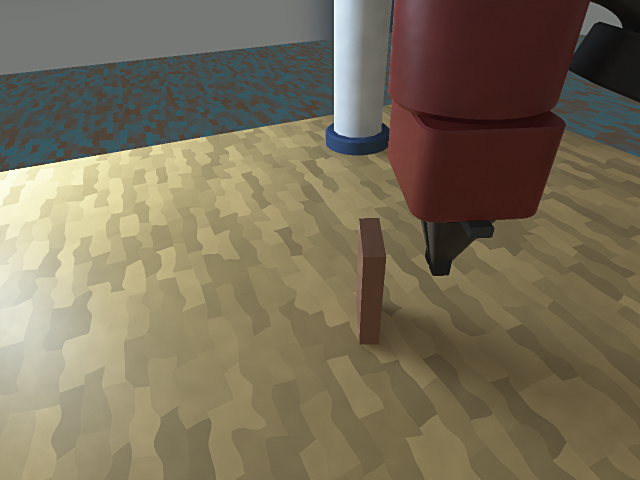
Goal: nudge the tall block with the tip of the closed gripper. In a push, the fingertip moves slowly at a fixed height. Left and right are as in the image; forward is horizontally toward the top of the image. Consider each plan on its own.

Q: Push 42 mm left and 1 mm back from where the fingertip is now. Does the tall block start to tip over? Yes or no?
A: Yes

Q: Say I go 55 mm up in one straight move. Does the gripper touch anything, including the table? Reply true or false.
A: false

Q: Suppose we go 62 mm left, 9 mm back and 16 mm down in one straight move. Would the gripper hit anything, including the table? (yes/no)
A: yes

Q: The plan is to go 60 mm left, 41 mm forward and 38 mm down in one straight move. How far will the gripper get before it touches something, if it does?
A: About 30 mm
